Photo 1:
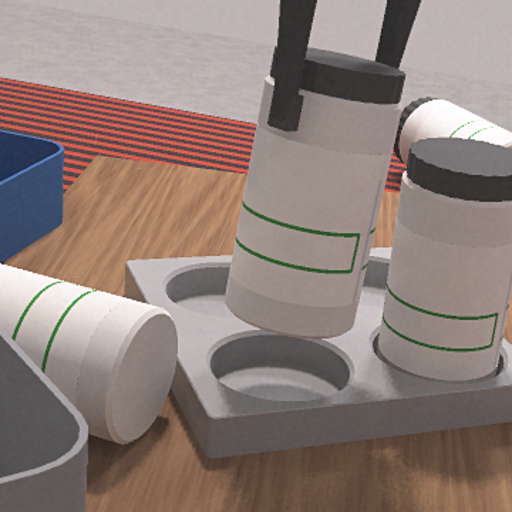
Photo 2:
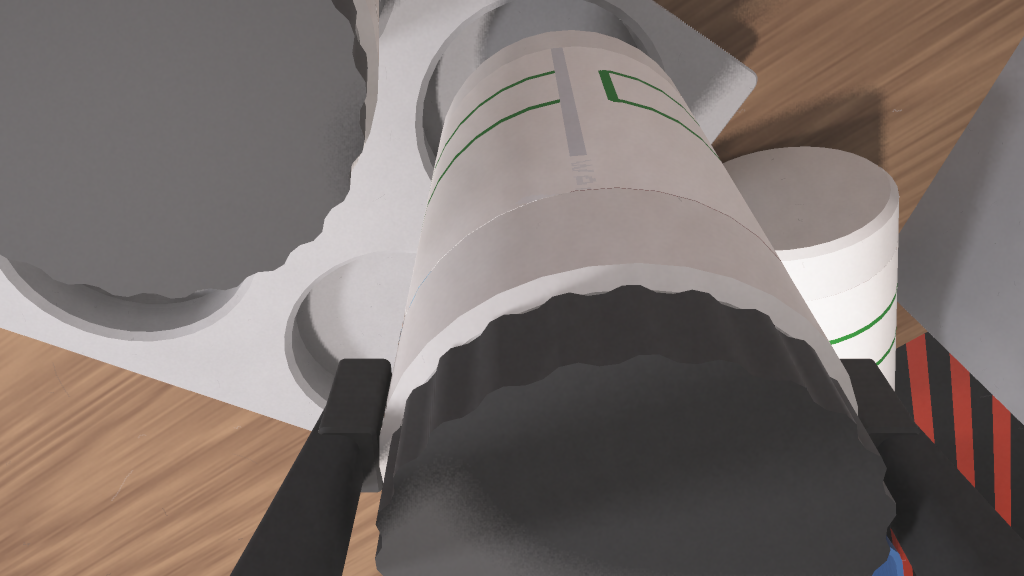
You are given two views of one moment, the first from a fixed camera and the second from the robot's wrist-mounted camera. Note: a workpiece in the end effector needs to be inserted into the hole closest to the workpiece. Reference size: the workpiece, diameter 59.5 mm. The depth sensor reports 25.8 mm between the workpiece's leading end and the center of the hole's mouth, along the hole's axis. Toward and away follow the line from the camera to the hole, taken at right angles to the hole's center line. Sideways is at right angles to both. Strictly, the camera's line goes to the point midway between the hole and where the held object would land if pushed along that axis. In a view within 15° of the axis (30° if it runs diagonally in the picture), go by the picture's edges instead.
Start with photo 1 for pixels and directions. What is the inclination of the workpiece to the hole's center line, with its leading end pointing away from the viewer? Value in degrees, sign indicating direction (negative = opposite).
-6
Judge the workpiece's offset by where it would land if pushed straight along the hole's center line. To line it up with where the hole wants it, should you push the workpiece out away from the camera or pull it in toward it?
Push out
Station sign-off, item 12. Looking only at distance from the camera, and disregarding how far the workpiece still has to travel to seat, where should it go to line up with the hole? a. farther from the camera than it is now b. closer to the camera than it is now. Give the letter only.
a
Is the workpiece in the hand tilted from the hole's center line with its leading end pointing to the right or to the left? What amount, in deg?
5° left
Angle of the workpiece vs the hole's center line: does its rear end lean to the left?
No
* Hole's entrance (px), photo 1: [280, 363]
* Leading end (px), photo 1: [288, 314]
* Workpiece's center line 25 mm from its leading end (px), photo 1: [299, 262]
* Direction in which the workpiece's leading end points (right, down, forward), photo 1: [-0.20, 0.93, 0.29]
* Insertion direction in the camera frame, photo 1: [-0.11, 0.91, 0.40]
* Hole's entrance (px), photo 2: [544, 124]
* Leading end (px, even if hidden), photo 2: [564, 155]
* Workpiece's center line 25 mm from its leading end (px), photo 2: [572, 201]
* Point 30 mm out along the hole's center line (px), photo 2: [567, 169]
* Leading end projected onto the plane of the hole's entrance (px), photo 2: [545, 117]
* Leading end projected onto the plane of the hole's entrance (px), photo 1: [283, 364]
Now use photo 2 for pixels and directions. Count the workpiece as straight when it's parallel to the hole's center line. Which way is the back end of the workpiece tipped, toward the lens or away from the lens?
Toward the lens
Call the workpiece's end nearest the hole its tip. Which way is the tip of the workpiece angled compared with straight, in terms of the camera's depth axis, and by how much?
Away from the camera, 4°
